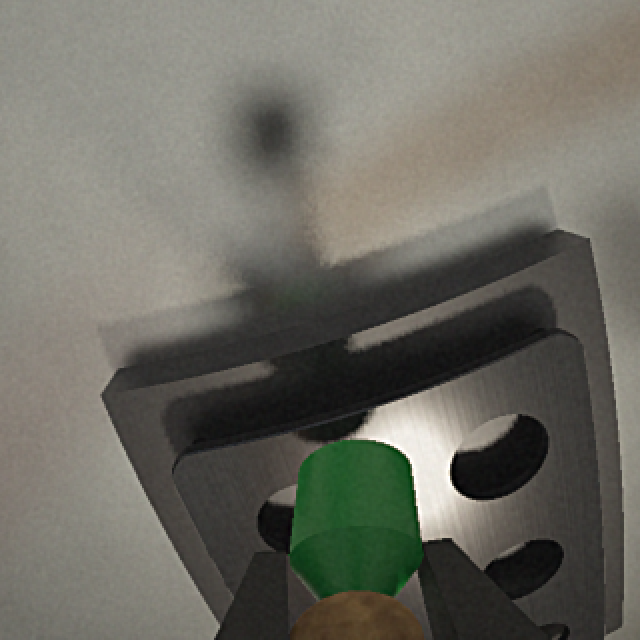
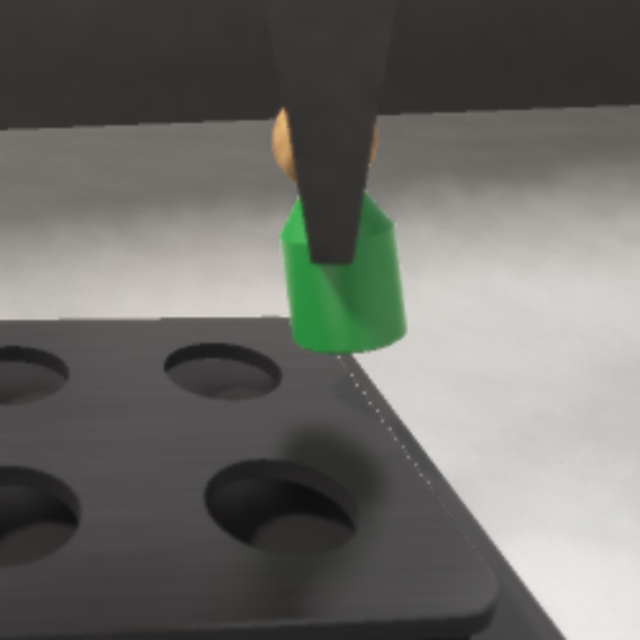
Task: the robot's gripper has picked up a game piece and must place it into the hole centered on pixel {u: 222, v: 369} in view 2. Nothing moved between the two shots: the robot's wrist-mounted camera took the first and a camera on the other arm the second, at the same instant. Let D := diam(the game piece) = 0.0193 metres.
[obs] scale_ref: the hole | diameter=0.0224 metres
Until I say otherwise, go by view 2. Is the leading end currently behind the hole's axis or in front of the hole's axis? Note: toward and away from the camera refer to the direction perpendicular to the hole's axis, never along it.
in front
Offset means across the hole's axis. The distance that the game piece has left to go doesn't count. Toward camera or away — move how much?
5.5 mm away from the camera.
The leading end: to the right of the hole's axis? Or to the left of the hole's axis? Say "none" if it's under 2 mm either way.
right
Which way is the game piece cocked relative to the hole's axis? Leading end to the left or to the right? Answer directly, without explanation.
right
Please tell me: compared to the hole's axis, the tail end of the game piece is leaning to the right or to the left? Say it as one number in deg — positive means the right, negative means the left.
-13
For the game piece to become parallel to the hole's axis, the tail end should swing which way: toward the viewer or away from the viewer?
toward
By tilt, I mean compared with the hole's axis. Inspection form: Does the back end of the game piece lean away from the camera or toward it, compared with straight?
The back end leans 6° away from the camera.
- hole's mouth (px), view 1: (312, 522)
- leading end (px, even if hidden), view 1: (355, 474)
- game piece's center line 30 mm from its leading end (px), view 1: (356, 621)
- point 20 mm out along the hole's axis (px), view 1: (318, 587)
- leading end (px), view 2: (349, 335)
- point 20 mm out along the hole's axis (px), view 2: (229, 271)
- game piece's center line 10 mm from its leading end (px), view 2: (342, 280)
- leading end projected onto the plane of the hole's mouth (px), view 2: (341, 400)
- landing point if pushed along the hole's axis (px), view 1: (346, 438)
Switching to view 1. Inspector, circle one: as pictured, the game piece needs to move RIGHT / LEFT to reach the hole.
Left
